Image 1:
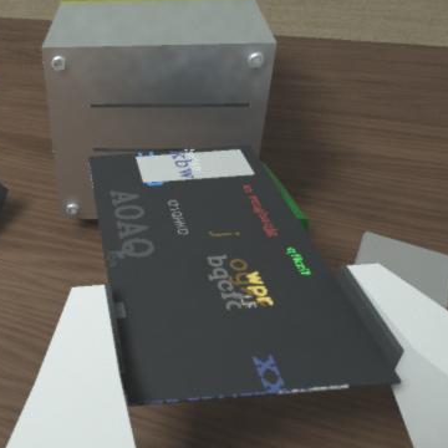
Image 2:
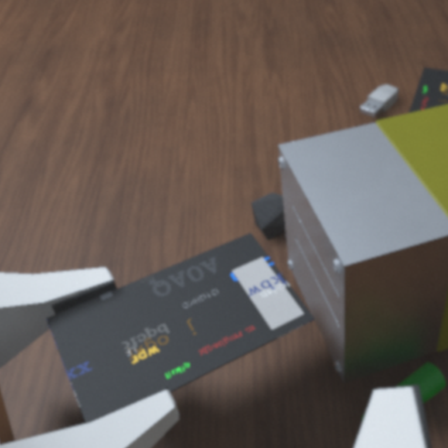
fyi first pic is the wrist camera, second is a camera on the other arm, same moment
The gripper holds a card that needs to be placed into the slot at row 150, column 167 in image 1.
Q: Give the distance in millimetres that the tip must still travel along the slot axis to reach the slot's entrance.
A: 15 mm
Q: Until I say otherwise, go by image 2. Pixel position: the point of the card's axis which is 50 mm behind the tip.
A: [163, 327]
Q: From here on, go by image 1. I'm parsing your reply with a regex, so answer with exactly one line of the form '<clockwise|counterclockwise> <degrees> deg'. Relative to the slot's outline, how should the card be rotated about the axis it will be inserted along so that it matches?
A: counterclockwise 2 deg
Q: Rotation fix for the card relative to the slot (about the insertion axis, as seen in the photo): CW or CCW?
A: CCW
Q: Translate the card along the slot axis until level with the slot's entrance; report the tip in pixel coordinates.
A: [168, 128]
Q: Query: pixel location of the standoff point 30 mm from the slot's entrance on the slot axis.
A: [170, 202]
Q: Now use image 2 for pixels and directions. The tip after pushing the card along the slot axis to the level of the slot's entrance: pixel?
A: [314, 263]
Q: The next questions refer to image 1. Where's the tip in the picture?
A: [169, 151]
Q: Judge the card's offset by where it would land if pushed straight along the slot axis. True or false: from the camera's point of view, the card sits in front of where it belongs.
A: True
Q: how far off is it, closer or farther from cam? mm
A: closer, 9 mm
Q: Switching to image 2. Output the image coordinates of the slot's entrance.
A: [315, 278]
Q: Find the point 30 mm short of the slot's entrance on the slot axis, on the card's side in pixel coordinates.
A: [247, 299]
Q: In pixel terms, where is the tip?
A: [281, 273]
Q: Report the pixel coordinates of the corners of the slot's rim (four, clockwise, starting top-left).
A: [295, 237], [338, 324], [338, 326], [295, 239]
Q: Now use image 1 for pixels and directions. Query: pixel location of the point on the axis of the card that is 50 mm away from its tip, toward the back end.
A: [212, 260]
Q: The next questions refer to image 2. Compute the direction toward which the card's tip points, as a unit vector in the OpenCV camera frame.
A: [0.84, -0.38, 0.39]
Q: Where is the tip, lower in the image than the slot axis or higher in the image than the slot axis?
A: Higher
